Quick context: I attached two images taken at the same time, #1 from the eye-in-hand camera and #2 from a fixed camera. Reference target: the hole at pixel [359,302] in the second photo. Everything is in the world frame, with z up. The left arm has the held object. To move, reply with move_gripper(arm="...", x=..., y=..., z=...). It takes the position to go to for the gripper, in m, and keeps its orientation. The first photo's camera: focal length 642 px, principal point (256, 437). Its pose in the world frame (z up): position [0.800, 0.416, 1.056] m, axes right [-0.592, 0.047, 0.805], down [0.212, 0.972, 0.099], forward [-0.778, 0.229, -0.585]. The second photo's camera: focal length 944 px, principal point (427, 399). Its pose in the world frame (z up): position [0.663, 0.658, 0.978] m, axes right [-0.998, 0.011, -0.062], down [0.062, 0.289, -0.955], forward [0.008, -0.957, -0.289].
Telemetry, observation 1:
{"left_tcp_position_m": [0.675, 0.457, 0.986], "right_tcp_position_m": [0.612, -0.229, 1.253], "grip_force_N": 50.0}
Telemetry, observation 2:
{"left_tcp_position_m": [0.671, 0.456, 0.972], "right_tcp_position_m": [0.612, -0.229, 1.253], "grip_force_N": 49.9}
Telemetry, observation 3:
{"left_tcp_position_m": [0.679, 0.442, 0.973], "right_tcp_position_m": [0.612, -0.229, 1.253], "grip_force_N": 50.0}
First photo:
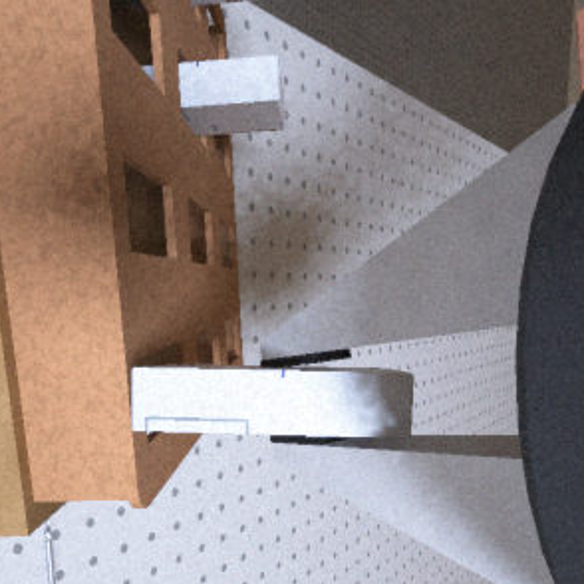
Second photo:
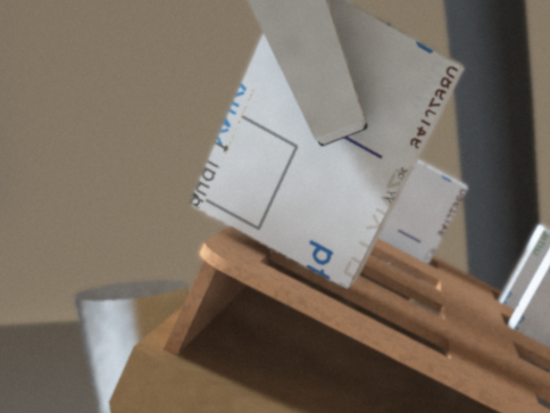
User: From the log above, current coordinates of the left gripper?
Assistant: [0.679, 0.442, 0.973]
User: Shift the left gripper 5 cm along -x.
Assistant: move_gripper(arm="left", x=0.629, y=0.442, z=0.973)
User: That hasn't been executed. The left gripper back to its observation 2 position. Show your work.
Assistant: Now at [0.679, 0.442, 0.973]
Move by [-0.008, 0.014, -0.001]
x: 0.679 - 0.008 = 0.671
y: 0.442 + 0.014 = 0.456
z: 0.973 - 0.001 = 0.972
=> move_gripper(arm="left", x=0.671, y=0.456, z=0.972)
